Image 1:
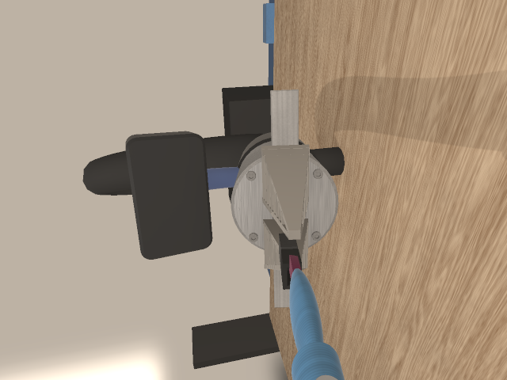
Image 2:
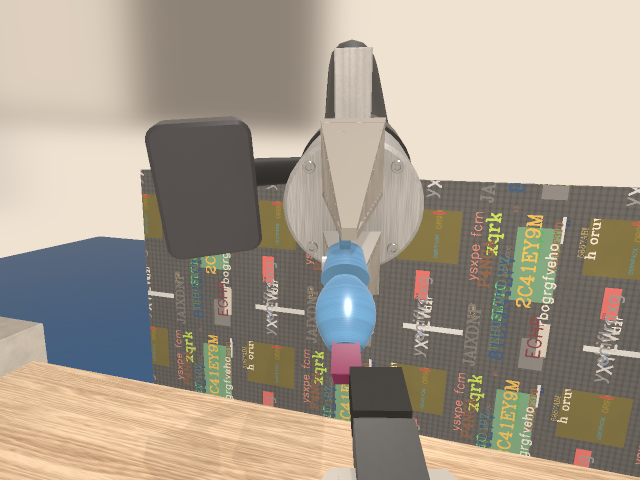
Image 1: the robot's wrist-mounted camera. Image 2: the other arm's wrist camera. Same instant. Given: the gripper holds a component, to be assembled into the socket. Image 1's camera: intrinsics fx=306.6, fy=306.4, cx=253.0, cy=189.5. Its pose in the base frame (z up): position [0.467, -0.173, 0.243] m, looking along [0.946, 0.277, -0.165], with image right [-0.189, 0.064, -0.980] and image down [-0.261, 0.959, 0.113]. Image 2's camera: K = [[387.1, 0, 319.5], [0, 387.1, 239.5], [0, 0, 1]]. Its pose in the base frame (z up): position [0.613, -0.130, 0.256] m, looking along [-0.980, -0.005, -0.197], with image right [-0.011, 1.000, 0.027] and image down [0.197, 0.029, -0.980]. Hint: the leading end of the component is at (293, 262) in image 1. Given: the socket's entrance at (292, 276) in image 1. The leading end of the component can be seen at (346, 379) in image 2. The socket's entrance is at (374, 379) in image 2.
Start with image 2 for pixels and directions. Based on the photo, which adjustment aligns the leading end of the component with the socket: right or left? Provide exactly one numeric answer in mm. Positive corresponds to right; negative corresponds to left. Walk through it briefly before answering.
Leading end at (346, 379), socket at (374, 379)
Gap along the axis ≈ 0.3 mm
Pushed straight in, it lands at (346, 380)
Its miss has a component of 28.3 px left
Scale that way ≈ 5.52 px/mm
Offset = 28.3 / 5.52 = 5.1 mm
Final answer: 5.1
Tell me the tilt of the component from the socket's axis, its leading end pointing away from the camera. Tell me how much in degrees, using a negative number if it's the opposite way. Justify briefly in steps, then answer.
Leading end at (346, 379)
50 mm back along its center line: (345, 259)
If it were straight, that would be at (338, 257)
The difference has a component of 2.3 px away from the camera
At about 2.98 px/mm, that's 2.3 / 2.98 = 0.8 mm
Its back end leans asin(0.8 / 50) = 1° that way, so its leading end points towards the camera
Final answer: -1
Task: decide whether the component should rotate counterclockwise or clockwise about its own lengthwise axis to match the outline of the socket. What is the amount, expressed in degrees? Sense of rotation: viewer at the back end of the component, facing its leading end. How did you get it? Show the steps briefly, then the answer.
Across its leading end, its midline runs from (331, 379) to (361, 379)
Matched to the socket, that would run from (331, 378) to (361, 380)
So it's rolled about 1° clockwise
Final answer: Counterclockwise, 1°
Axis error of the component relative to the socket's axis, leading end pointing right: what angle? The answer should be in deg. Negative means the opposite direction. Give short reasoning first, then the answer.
Leading end at (346, 379)
50 mm back along its center line: (345, 259)
If it were straight, that would be at (338, 257)
The difference has a component of 6.1 px right
At about 3.33 px/mm, that's 6.1 / 3.33 = 1.8 mm
Its back end leans asin(1.8 / 50) = 2° that way, so its leading end points left
Final answer: -2
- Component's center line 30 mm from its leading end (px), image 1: (309, 337)
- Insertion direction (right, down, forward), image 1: [0.02, -0.28, 0.96]
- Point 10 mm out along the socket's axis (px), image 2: (369, 343)
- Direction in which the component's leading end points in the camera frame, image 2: [-0.05, 0.39, -0.92]
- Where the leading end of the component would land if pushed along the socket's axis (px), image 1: (293, 261)
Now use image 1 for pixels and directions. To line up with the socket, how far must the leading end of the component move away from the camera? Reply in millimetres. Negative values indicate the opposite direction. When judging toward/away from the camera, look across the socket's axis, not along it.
5.0
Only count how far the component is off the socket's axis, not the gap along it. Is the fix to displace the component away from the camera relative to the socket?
Yes
